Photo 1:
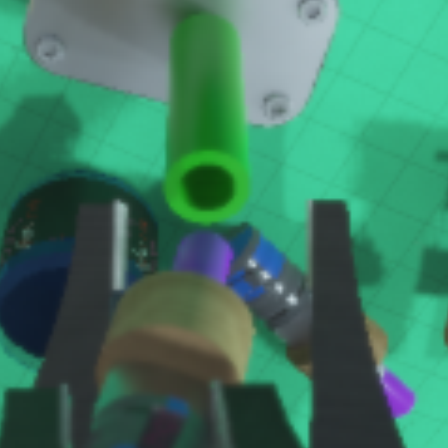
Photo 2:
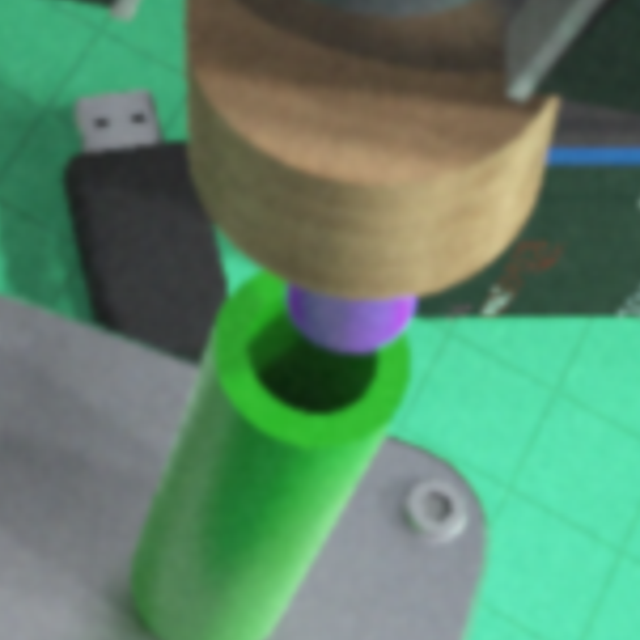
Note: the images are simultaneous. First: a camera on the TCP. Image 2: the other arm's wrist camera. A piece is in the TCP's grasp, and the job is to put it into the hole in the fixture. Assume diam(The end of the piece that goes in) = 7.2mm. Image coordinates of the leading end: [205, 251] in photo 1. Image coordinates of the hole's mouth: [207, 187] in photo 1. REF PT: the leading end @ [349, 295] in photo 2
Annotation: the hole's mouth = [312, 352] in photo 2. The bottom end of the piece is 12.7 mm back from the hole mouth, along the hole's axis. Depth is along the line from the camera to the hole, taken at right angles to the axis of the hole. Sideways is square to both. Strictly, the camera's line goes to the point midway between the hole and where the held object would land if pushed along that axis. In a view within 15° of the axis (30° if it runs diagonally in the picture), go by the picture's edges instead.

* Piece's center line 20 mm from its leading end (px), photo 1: [179, 341]
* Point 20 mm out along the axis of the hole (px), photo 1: [208, 270]
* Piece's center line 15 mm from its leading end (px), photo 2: [362, 161]
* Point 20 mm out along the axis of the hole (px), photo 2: [381, 202]
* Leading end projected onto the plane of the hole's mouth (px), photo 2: [307, 384]
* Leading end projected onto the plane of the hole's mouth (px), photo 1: [205, 200]
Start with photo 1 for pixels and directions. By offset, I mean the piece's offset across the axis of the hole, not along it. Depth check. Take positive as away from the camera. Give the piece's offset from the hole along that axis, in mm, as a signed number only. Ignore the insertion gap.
+2
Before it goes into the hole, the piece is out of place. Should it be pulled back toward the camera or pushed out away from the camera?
Pulled back
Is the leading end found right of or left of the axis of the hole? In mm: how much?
0 mm
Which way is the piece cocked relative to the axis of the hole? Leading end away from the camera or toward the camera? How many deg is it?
Away, 1°
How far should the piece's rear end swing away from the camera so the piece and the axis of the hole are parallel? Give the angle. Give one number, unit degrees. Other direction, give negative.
1
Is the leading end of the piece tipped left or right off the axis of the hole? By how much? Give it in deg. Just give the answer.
Right, 9°
